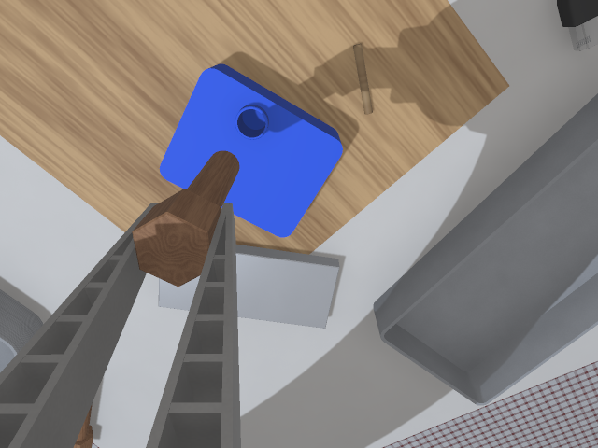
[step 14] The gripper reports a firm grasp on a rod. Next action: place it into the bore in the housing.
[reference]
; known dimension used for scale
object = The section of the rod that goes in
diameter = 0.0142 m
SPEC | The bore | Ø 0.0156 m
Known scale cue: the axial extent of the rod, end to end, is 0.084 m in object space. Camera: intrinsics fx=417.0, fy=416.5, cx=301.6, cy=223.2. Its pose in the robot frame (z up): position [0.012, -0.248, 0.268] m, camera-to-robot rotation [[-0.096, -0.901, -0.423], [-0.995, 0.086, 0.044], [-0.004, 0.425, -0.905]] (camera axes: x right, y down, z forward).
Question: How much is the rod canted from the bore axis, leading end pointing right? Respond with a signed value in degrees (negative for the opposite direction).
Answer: 0
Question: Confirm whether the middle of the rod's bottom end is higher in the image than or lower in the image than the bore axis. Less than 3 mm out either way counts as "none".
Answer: Lower
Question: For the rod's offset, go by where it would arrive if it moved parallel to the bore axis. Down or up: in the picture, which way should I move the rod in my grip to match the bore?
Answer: up
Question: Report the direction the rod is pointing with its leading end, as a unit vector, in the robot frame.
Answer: [0.00, -0.01, -1.00]
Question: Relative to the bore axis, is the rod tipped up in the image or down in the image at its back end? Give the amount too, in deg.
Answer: 0°
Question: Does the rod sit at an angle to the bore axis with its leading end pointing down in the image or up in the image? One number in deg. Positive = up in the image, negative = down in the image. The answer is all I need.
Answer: 0
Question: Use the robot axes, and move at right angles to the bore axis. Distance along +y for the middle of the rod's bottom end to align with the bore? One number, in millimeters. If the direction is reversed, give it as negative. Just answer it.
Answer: -8.9
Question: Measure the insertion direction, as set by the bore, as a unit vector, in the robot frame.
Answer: [0.00, 0.00, -1.00]
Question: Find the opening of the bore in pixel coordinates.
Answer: [251, 123]
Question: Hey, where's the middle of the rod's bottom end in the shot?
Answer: [224, 164]
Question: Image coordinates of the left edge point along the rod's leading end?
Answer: [213, 164]
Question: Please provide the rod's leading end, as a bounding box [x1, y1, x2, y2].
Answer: [212, 153, 236, 175]
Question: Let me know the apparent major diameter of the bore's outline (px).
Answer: 29 px
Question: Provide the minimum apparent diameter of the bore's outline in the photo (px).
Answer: 27 px
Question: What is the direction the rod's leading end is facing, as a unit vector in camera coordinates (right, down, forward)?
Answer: [0.01, -0.42, 0.91]
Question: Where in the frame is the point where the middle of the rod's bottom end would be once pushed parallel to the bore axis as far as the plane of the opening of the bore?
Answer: [238, 141]
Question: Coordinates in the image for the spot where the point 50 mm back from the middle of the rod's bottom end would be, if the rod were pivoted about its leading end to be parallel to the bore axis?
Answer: [200, 206]
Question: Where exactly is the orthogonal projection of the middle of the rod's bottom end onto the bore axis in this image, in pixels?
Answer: [240, 143]
